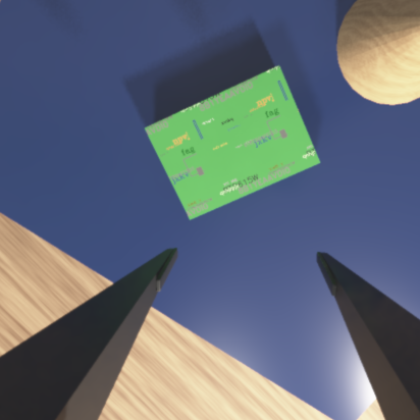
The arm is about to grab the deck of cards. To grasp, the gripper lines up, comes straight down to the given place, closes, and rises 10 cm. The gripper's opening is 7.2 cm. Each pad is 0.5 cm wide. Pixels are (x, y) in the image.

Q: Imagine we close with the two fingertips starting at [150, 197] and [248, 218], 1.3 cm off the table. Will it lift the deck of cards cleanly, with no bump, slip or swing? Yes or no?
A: No
